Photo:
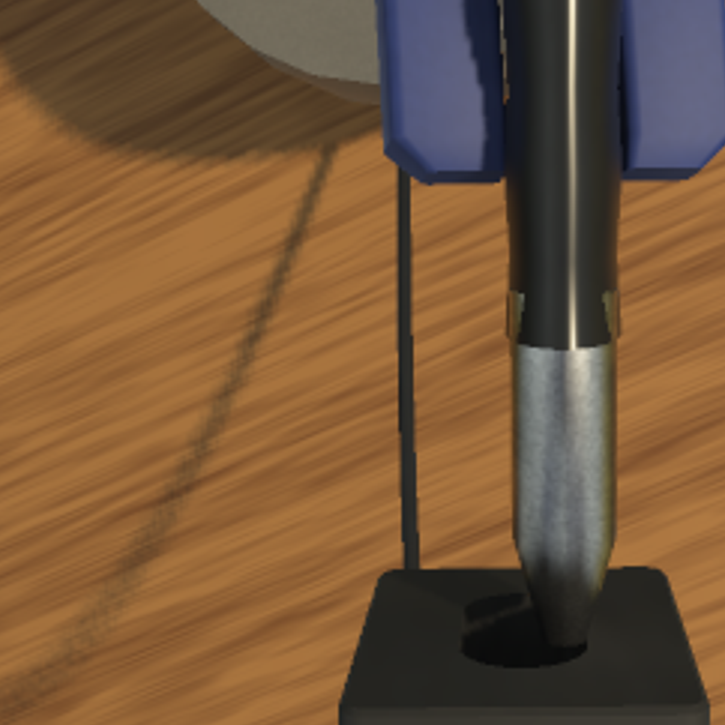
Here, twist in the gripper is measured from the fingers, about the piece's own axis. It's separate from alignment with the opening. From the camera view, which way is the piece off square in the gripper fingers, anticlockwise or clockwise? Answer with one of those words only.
clockwise
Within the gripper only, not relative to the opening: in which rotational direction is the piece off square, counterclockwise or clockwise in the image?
Clockwise
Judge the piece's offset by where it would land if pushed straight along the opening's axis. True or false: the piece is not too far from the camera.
True
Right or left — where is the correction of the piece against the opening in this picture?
Left
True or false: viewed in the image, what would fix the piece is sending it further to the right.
False
